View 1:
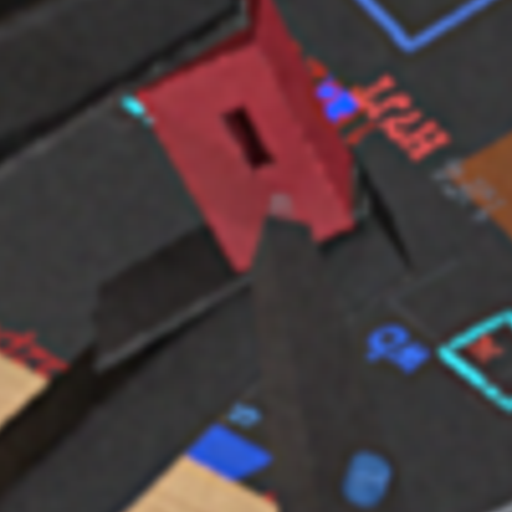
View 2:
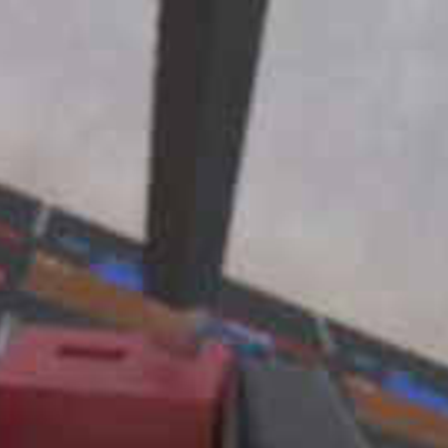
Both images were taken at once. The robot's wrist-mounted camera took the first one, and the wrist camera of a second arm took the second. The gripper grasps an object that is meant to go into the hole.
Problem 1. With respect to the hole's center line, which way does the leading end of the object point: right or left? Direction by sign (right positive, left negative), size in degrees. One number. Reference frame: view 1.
-8.9
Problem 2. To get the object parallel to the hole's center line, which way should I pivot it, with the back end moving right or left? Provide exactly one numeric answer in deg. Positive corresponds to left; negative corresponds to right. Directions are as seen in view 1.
8.9
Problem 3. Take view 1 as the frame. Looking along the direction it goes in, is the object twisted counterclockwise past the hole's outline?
No.
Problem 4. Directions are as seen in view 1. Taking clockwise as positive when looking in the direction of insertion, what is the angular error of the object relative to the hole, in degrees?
41.7°
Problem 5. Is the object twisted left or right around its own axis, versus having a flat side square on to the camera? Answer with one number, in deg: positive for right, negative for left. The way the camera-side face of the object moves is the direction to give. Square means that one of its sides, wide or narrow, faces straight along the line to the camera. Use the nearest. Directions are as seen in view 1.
25.8
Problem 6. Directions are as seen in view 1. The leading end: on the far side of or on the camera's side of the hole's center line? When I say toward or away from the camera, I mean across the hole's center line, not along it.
Far side
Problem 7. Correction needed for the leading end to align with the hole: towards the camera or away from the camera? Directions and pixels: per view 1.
Towards
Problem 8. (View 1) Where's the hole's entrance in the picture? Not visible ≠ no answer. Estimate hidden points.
(247,140)
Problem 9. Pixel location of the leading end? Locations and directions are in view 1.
(273,219)
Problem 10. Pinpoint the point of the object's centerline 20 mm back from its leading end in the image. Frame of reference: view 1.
(297,328)
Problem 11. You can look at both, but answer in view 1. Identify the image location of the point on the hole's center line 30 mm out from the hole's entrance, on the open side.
(225,299)
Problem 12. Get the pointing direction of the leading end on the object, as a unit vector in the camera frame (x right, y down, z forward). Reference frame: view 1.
[-0.15, -0.57, 0.81]
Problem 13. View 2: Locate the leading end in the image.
(172,351)
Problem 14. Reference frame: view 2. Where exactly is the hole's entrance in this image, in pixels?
(91,352)
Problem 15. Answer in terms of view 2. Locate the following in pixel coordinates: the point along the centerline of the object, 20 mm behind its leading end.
(196,144)
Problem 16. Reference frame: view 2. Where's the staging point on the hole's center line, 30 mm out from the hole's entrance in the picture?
(82,41)
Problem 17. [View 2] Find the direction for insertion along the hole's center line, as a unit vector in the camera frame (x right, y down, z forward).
[-0.02, 0.94, 0.33]
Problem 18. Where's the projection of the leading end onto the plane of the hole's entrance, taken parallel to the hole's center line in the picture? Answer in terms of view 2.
(172,363)
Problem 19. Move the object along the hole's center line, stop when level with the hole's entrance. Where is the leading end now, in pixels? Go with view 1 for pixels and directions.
(274,213)
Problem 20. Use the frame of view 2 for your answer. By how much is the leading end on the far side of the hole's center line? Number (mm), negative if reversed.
-2.9
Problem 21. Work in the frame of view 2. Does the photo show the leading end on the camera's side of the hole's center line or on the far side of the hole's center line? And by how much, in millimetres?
2.9 mm to the camera's side
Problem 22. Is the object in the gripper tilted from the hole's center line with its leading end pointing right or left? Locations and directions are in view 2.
Left
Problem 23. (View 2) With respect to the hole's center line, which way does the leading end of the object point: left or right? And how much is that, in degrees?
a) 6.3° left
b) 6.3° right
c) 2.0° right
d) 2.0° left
a
